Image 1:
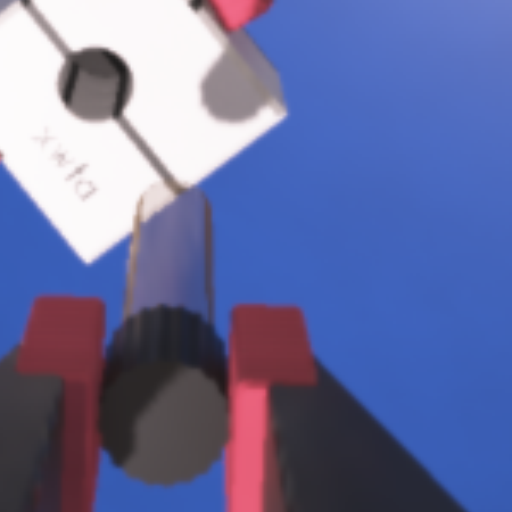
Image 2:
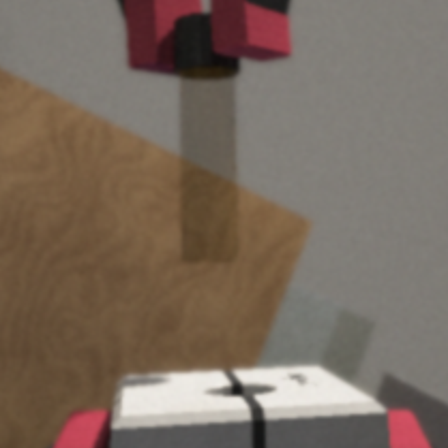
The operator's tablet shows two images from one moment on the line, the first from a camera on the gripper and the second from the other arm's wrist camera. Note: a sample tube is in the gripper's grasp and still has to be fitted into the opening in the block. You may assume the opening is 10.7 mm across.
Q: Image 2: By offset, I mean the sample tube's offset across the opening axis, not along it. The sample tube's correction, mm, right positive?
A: 4.0 mm
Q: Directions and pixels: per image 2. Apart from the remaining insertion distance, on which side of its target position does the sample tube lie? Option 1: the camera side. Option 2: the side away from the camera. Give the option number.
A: 2
